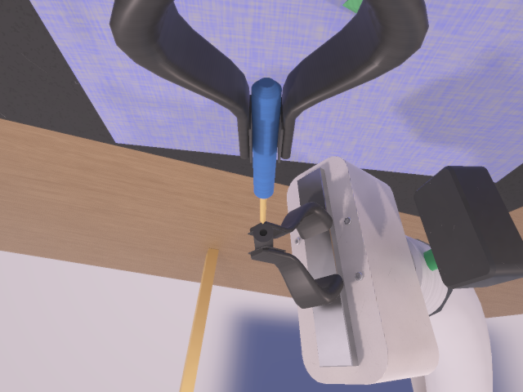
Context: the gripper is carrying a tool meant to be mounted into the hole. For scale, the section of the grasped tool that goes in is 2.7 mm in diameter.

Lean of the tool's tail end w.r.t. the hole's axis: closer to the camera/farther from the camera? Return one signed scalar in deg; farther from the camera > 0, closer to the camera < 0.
1
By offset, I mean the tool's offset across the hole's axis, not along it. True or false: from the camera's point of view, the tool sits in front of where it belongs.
False
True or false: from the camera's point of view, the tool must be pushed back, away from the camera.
False
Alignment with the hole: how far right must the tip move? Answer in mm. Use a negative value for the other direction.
0.0
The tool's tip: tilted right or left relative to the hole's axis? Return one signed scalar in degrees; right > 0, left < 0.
-2
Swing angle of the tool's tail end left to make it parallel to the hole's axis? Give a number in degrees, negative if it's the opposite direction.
2
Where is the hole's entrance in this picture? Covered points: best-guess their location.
(263, 232)
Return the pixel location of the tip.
(262, 223)
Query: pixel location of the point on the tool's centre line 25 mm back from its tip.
(263, 196)
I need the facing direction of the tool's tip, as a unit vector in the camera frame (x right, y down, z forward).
[-0.01, 0.52, 0.85]
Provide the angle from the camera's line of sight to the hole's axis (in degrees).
24
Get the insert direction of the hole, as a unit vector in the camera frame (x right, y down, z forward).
[0.03, 0.51, 0.86]
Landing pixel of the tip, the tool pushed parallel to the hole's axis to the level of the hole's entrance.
(263, 230)
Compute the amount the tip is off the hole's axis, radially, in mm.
1.3
